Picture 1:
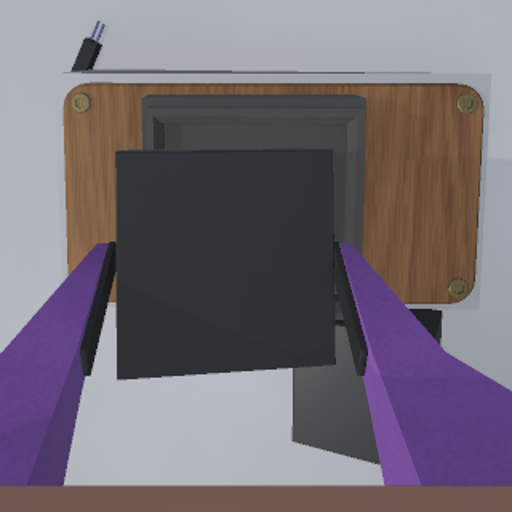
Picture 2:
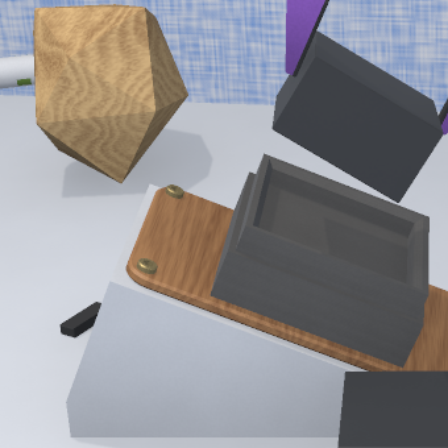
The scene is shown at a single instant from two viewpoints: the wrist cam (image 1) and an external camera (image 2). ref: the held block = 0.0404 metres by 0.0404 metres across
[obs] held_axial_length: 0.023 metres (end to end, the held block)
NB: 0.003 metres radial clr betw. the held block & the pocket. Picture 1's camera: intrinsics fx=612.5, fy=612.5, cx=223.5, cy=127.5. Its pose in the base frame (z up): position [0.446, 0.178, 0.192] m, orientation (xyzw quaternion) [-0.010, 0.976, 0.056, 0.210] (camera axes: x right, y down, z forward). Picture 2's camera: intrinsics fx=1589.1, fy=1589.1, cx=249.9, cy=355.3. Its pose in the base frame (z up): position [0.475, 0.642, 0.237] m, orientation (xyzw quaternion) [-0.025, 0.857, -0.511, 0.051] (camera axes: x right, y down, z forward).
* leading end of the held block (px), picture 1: (211, 241)
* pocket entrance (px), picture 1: (254, 216)
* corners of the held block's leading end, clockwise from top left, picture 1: (117, 150), (299, 148), (301, 328), (118, 339)
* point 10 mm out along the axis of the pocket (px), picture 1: (256, 227)
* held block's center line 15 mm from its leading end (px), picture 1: (221, 253)
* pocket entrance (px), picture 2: (342, 221)
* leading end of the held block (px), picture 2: (334, 148)
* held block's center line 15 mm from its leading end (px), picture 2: (362, 104)
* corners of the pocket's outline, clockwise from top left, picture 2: (275, 163), (417, 217), (415, 284), (260, 225)
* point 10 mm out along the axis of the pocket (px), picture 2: (355, 191)
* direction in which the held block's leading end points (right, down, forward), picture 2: [-0.50, 0.80, 0.33]
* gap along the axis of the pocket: 2.00 cm
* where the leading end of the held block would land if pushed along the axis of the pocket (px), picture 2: (309, 209)
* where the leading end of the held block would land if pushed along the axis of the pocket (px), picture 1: (213, 217)
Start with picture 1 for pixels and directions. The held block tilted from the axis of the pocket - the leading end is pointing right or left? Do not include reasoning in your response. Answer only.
left
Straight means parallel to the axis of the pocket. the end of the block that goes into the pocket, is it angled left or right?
left
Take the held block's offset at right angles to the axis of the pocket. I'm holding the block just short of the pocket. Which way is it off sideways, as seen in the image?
Left.
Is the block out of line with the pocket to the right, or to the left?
left
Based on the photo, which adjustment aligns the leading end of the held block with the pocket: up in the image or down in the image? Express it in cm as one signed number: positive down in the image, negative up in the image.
-0.04
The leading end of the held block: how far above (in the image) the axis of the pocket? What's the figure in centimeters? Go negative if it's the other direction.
-0.04
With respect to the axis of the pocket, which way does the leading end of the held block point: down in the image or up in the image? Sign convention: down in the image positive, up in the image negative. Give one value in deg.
8
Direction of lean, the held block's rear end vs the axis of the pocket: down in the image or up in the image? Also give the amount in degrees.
8° up
